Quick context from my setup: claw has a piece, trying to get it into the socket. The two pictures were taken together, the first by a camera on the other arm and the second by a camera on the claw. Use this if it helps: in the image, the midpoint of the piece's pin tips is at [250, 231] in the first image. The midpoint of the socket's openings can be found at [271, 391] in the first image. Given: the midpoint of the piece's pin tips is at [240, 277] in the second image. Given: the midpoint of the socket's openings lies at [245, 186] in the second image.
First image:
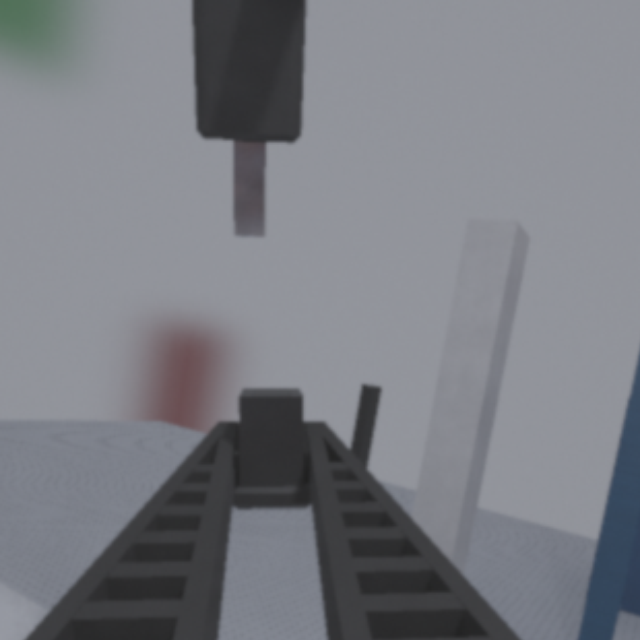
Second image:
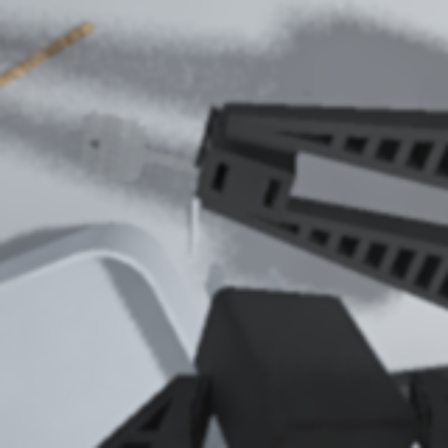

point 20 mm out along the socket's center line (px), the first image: [270, 301]
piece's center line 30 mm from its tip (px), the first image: [250, 71]
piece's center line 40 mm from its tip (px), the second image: [306, 403]
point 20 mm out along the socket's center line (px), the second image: [241, 224]
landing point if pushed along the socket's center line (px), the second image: [246, 204]
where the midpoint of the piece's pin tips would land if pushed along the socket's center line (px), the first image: [251, 392]

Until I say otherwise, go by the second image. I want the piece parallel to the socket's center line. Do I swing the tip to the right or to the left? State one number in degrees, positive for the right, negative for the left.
19

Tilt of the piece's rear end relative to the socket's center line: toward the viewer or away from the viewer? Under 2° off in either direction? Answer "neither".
away

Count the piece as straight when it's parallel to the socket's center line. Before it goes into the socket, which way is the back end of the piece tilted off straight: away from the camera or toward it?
The back end is tilted 3° away from the camera.

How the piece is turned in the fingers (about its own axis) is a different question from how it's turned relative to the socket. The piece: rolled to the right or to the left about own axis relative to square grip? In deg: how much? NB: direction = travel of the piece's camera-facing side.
right, 19°

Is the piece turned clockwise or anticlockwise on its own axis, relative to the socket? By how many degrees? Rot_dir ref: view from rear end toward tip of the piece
anticlockwise, 1°

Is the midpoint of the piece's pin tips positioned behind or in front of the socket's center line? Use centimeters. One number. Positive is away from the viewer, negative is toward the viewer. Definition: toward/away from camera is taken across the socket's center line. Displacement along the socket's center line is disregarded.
0.46

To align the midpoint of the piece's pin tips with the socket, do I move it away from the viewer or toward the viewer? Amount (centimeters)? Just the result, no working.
toward, 0.46 cm

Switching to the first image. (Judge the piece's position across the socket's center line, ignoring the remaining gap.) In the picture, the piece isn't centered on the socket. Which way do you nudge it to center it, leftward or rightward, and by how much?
Rightward, 4.4 mm
